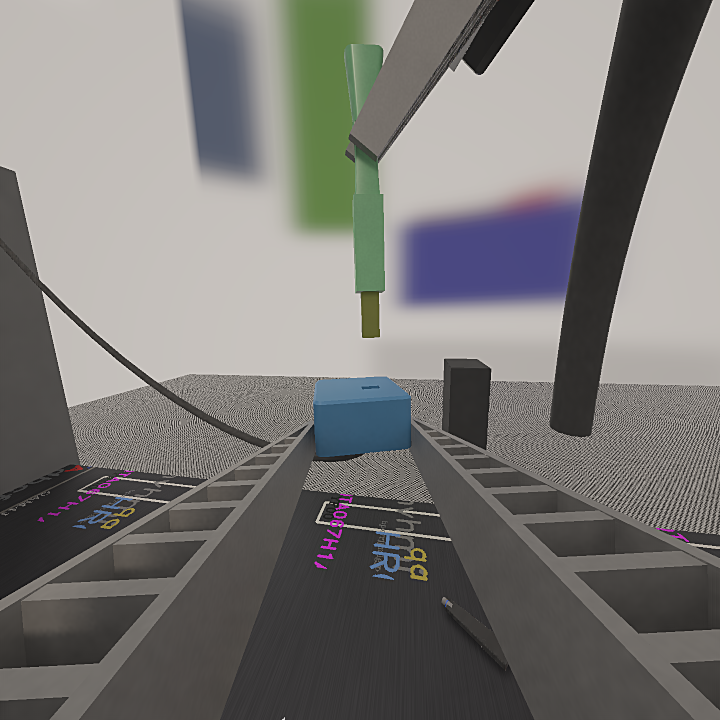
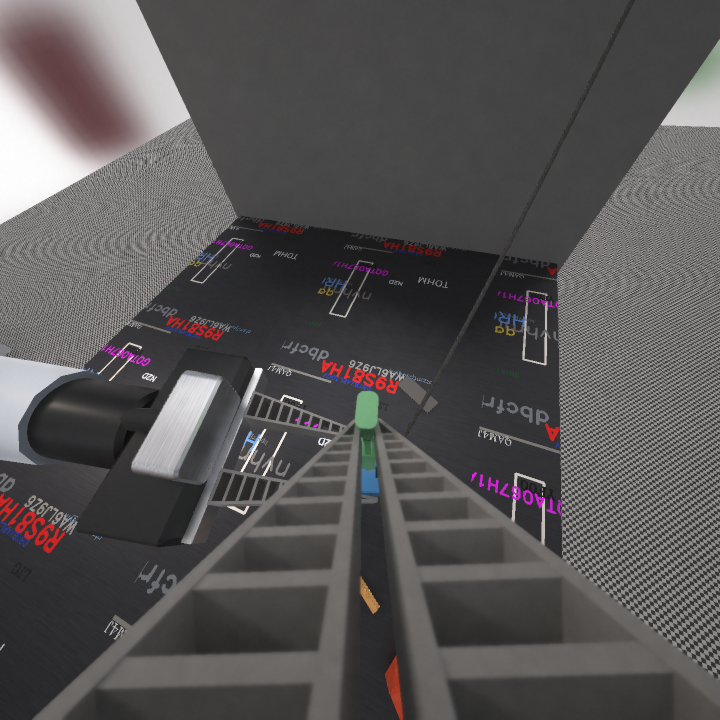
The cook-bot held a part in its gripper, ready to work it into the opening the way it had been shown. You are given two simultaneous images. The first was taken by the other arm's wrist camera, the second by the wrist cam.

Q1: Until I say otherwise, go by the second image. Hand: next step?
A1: Turn the part 4° anticlockwise, as seen from its rear end. Shift the part 5 mm to the right and 1 mm toward the bottom of the picture. Then push it straight in.
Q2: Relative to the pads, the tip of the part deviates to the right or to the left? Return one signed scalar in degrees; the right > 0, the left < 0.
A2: 0
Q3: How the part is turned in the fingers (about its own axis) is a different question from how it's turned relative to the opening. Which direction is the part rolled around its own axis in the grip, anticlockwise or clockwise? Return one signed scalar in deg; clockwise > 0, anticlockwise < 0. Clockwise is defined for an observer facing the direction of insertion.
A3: 7
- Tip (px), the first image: (370, 337)
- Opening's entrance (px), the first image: (370, 387)
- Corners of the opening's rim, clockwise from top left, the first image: (361, 386), (378, 385), (380, 388), (362, 389)
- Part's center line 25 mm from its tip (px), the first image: (368, 259)
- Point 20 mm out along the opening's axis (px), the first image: (369, 332)
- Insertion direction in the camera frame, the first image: [0.03, 0.99, 0.14]
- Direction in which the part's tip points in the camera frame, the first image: [0.03, 0.99, 0.14]
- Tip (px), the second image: (369, 465)
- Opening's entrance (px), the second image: (378, 472)
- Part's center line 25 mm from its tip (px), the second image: (368, 454)
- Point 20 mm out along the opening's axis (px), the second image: (379, 465)
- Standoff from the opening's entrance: 18 mm
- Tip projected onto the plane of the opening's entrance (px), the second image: (369, 471)
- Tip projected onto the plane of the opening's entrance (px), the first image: (372, 391)
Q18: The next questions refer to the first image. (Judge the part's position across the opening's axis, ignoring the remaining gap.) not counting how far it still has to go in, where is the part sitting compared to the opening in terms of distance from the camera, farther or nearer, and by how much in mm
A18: nearer, 5 mm
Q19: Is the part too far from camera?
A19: No
